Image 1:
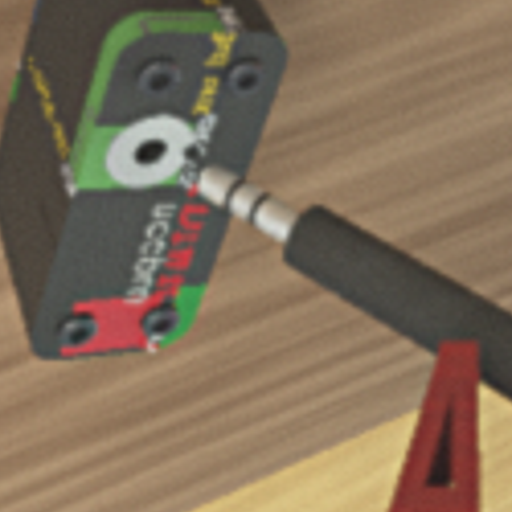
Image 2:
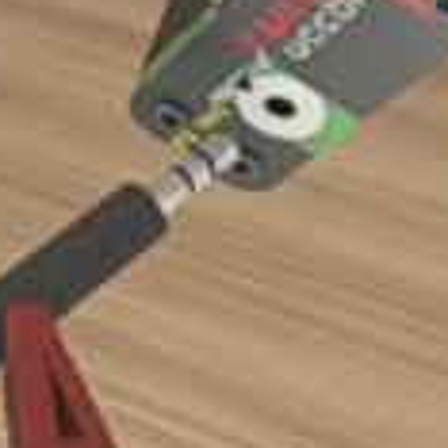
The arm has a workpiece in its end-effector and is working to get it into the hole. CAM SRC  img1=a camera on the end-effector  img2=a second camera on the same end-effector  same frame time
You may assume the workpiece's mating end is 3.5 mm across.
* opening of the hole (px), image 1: (150, 151)
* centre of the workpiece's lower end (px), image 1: (207, 177)
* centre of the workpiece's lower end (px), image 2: (228, 144)
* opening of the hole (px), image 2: (280, 107)
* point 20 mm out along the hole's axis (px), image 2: (245, 239)
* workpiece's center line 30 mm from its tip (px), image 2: (37, 291)
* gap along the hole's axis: 7 mm
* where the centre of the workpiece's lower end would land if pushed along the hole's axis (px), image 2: (241, 99)
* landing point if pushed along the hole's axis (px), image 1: (186, 133)
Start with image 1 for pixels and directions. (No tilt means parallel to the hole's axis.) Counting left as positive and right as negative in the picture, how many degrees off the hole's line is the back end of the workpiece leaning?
-27°
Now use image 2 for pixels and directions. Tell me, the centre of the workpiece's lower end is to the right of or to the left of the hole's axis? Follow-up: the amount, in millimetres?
left, 4 mm
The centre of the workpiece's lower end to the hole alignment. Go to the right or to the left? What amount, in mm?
right, 4 mm
